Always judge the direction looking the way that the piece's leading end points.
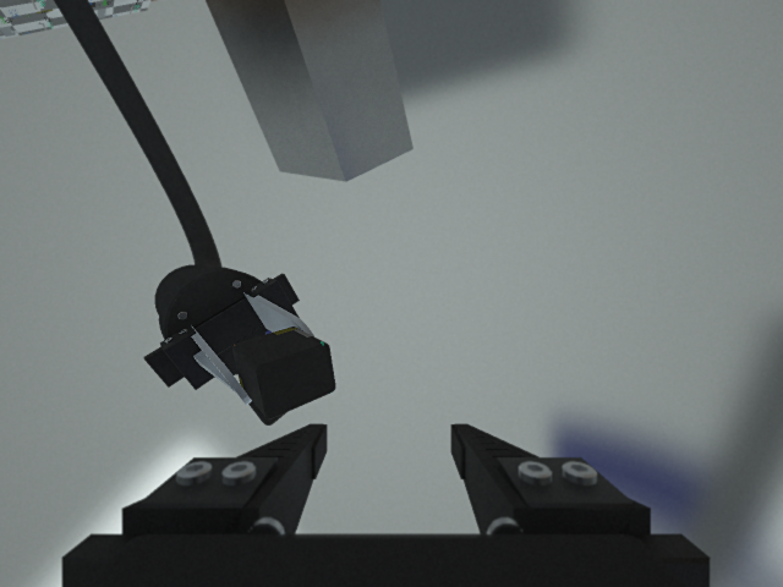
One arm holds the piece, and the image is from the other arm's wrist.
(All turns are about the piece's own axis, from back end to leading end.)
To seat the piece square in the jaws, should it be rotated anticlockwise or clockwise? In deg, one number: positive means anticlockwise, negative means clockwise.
-20
